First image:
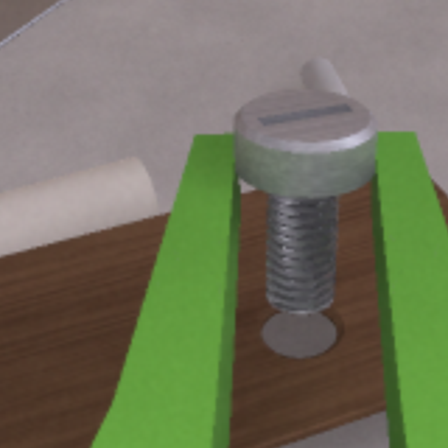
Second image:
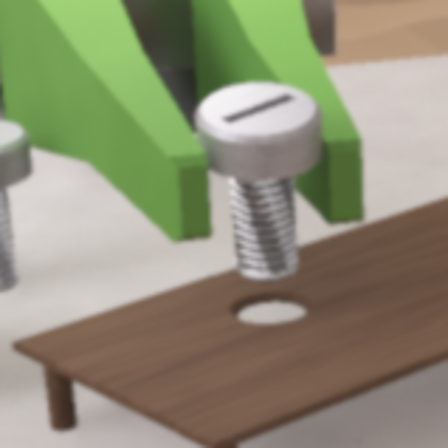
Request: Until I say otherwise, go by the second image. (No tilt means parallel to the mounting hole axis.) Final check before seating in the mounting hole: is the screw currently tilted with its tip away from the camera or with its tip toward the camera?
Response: It is tilted with its tip 9° away from the camera.
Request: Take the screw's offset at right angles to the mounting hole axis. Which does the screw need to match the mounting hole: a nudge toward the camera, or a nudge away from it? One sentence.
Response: It needs a nudge toward the camera.
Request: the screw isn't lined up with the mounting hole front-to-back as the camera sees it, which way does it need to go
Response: forward, toward the camera
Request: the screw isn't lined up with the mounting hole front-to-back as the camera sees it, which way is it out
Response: back, away from the camera
